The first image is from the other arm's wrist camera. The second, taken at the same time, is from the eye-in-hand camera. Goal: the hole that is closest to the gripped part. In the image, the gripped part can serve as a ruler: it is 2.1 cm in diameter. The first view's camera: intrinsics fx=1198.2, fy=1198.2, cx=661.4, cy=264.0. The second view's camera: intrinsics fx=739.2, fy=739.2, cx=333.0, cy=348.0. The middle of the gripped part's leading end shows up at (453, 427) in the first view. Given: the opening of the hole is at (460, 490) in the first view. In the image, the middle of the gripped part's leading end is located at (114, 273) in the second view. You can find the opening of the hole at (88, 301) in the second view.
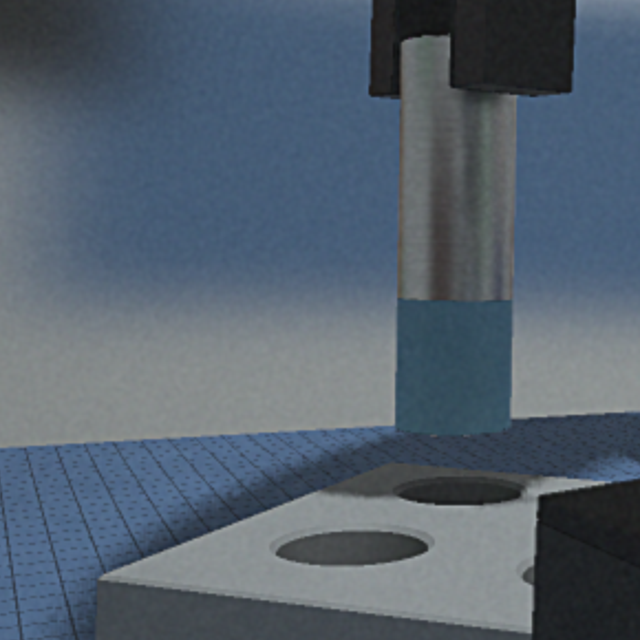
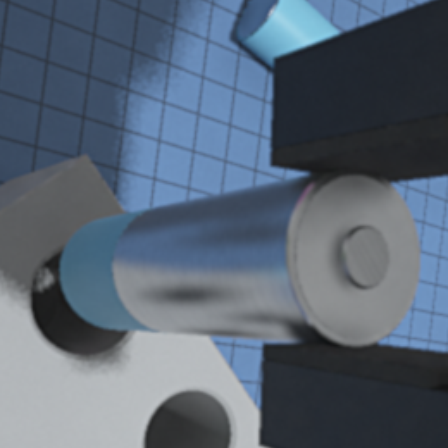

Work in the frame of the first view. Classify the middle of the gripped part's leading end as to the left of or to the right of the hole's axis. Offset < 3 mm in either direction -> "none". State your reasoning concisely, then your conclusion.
Tip at (453, 427), hole at (460, 490)
Gap along the axis ≈ 10.4 mm
Pushed straight in, it lands at (451, 483)
Its miss has a component of 9.1 px to the left
Scale that way ≈ 5.58 px/mm
Offset = 9.1 / 5.58 = 1.6 mm
Answer: none
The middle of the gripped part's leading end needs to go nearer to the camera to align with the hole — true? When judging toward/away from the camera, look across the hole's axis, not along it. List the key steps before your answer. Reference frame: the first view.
The first view: tip at (453, 427), hole at (460, 490)
The second view: tip at (114, 273), hole at (88, 301)
Let g be the gap along the axis, d the offset away from the first view's camera, and s the offset to the right in the first view
s ≈ -1.6 mm
In the first view it looks 11.3 mm out along the axis: 0.98 g + 0.22 d = 11.3
In the second view it looks -5.5 mm across the axis (down is positive): -0.9 d + 0.44 s = -5.5
Solving: g = 10.3 mm, d = 5.3 mm
Answer: Yes
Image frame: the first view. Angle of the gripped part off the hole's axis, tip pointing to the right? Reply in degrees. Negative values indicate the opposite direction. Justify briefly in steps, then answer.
Tip at (453, 427)
50 mm back along its center line: (458, 154)
If it were straight, that would be at (460, 154)
The difference has a component of 2.8 px to the left
At about 5.56 px/mm, that's 2.8 / 5.56 = 0.5 mm
Its rear end leans asin(0.5 / 50) = 1° that way, so its tip points to the right
Answer: 1
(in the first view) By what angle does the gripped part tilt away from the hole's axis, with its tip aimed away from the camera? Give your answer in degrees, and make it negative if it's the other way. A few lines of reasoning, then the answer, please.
If it were straight, the gripped part would be seen about 80° from end-on
It's seen about 81° from end-on
Its rear end leans 81 - 80 = 1° further from the camera, so its tip points nearer to the camera
Answer: -1
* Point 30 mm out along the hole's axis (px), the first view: (465, 323)
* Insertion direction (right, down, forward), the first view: [-0.03, 1.00, 0.03]
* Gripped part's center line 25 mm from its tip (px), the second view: (177, 269)
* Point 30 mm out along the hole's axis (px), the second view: (156, 305)
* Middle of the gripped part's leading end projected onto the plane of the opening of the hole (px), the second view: (93, 274)
